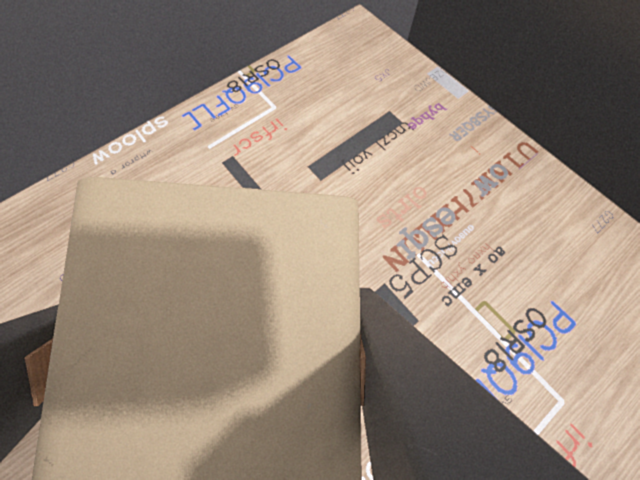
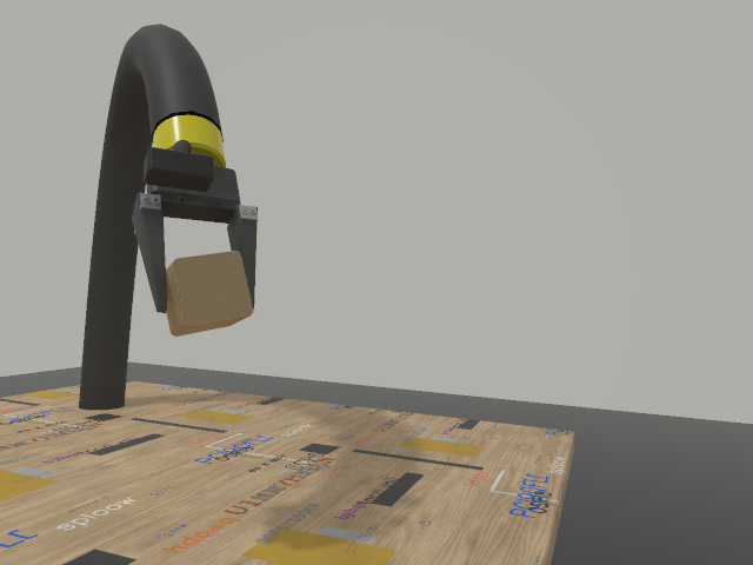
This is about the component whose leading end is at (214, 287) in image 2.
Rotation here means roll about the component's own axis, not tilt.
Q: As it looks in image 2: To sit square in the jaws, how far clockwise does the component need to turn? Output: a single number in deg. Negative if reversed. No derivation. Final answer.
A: 12
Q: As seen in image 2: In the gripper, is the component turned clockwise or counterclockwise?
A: counterclockwise
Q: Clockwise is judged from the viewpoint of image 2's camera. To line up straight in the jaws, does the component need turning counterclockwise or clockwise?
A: clockwise
